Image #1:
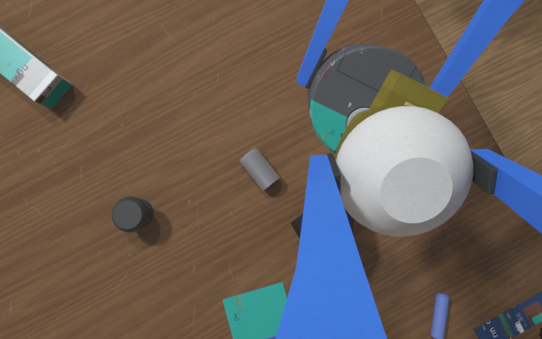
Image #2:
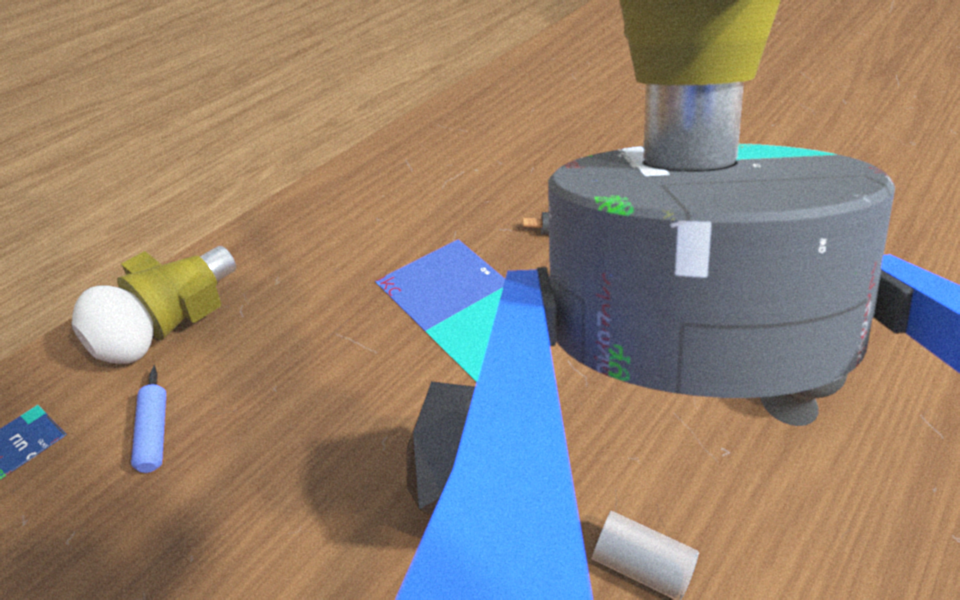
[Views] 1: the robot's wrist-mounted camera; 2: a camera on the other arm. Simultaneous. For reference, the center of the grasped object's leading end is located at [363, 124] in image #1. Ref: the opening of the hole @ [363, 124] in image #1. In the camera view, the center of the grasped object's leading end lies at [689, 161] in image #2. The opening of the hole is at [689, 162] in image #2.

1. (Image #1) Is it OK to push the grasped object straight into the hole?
Yes. It's lined up and straight, so slide it straight in.
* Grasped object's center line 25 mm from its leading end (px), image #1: [375, 140]
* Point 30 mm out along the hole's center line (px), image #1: [378, 143]
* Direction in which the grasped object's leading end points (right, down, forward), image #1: [0.04, -0.34, 0.94]
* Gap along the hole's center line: 0 mm
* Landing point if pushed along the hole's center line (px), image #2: [689, 162]
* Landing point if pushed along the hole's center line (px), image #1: [363, 124]
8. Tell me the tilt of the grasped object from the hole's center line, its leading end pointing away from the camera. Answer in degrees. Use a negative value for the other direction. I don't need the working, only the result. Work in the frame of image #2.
0.0
